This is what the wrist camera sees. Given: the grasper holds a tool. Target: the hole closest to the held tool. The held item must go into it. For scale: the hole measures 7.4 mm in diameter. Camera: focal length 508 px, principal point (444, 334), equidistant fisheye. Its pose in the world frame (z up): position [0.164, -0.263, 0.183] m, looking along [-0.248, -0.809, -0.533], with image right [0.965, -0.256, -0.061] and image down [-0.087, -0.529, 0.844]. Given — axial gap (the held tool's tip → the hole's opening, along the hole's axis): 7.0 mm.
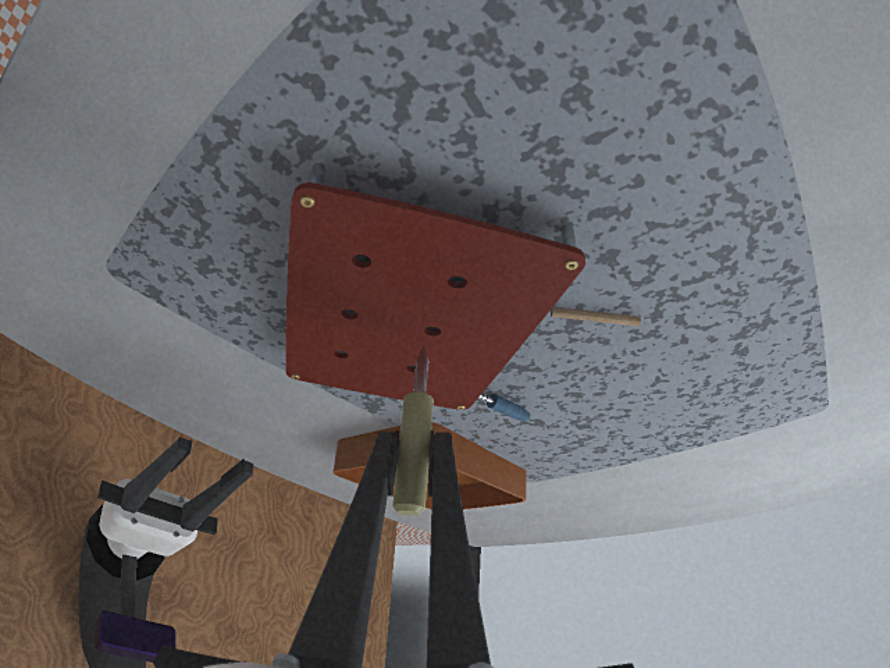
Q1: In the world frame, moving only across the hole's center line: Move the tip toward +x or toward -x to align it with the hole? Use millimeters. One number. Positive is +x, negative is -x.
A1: 3.2
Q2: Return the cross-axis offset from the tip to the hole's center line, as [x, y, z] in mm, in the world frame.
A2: [3.2, -0.3, 0.0]
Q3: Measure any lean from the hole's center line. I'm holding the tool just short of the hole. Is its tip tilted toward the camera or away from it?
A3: Away from the camera.
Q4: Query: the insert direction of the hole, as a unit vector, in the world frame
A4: [0.00, 0.00, -1.00]
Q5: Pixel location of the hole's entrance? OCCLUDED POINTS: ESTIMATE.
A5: (432, 331)
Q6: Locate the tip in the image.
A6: (424, 345)
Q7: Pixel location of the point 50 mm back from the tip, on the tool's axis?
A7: (413, 457)
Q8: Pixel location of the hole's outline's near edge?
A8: (433, 326)
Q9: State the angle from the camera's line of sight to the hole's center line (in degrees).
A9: 57.6°
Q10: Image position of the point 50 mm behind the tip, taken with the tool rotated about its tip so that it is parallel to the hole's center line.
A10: (413, 458)
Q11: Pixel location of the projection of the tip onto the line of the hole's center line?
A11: (431, 345)
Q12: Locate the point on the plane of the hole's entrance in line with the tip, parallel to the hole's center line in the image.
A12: (425, 331)
